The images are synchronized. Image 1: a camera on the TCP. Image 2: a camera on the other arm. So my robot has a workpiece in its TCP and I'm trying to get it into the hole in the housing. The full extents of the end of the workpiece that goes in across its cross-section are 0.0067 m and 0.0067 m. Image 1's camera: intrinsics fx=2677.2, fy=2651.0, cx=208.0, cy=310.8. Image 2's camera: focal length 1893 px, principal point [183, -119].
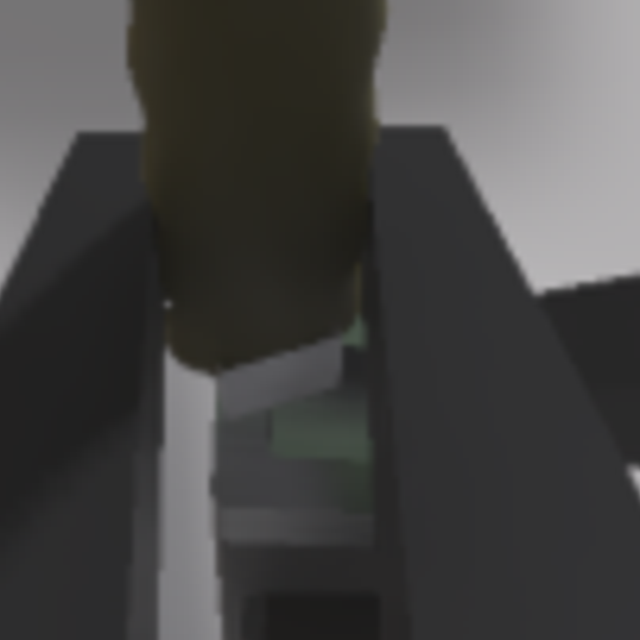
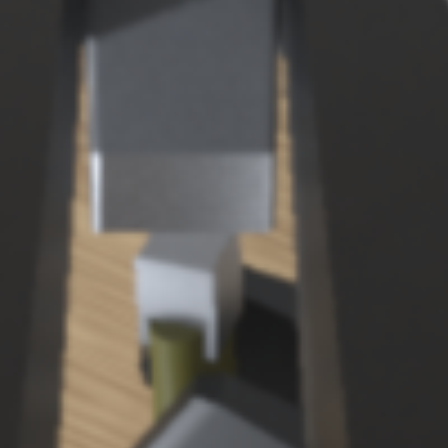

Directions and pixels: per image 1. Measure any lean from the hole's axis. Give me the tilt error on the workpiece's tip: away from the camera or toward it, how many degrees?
Away from the camera, 2°

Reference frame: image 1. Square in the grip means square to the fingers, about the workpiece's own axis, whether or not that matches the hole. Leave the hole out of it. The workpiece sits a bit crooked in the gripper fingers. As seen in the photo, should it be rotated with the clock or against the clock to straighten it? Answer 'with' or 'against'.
with

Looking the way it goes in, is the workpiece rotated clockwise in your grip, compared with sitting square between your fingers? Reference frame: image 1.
No

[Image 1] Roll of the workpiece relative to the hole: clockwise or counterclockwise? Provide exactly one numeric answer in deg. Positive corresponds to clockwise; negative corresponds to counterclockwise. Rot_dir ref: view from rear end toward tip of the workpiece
-21
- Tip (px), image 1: [264, 351]
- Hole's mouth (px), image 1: [331, 401]
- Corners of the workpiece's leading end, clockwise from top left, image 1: [190, 315], [302, 281], [339, 387], [226, 421]
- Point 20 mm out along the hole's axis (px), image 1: [338, 277]
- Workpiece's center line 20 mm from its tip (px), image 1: [262, 225]
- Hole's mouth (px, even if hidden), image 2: [183, 176]
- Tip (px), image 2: [187, 238]
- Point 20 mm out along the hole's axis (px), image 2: [183, 372]
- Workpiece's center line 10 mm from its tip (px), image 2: [192, 333]
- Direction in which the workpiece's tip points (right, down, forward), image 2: [-0.04, -0.88, -0.47]
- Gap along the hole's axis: 9 mm
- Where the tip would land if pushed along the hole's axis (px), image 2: [188, 146]
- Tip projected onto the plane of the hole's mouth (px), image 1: [265, 404]

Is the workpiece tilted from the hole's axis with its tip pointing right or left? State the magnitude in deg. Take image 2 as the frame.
Left, 2 degrees

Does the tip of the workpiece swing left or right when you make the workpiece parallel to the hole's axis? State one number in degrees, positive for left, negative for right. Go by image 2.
-2
